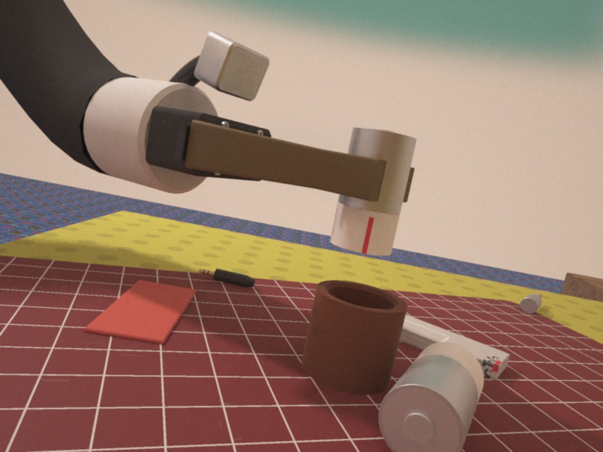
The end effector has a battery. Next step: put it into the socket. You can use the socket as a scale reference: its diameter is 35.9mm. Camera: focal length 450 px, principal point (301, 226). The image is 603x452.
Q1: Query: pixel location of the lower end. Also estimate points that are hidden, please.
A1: (360, 247)

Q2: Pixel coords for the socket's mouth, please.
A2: (361, 295)

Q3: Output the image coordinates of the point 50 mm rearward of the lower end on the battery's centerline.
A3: (380, 154)

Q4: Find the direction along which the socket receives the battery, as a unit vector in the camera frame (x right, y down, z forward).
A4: [-0.19, 0.97, 0.15]

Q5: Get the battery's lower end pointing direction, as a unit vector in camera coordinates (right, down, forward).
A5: [-0.19, 0.97, 0.15]

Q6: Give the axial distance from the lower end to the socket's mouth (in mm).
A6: 24 mm

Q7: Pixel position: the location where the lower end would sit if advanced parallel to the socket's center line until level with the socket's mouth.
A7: (350, 290)

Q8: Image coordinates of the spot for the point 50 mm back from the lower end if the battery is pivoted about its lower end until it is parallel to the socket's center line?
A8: (380, 154)

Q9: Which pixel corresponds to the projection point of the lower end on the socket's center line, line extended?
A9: (371, 251)

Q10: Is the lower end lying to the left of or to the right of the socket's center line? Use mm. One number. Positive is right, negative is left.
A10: -6
